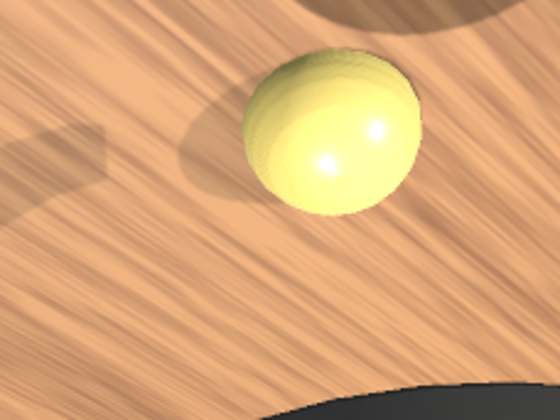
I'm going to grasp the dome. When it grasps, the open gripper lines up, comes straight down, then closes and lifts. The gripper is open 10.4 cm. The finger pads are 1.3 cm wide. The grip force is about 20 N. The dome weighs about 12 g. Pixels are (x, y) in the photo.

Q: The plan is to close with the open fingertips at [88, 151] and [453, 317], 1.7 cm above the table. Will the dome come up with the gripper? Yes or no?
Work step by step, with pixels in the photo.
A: Way in: clear.
Between the pads: nothing. They close 0.5 cm to the side of it.
Answer: No
